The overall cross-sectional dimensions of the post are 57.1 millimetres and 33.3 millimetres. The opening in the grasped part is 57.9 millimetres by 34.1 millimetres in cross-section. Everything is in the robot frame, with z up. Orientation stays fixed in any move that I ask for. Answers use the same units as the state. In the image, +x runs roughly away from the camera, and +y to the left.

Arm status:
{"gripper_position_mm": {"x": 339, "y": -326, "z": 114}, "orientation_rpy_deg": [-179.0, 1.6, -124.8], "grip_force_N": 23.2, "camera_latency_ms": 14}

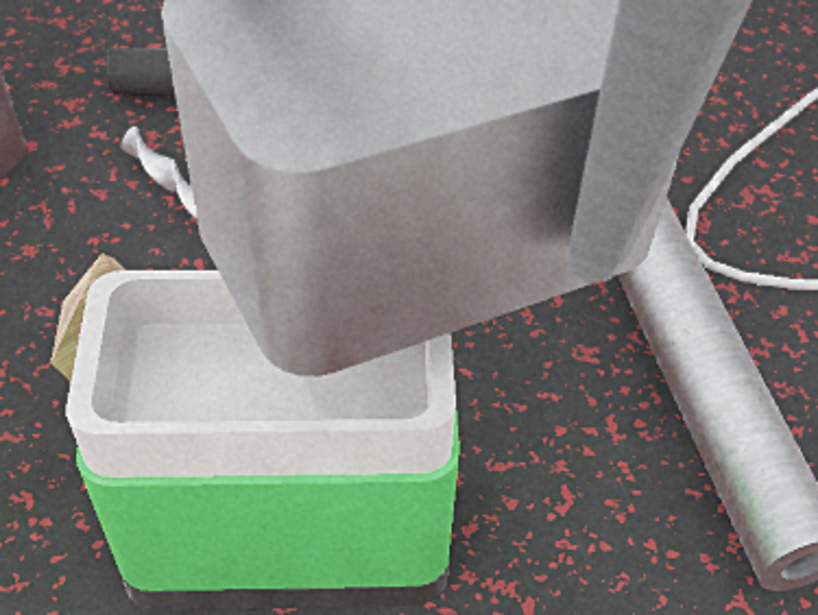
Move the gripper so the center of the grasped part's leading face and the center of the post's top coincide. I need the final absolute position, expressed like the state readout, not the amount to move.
{"x": 329, "y": -301, "z": 101}
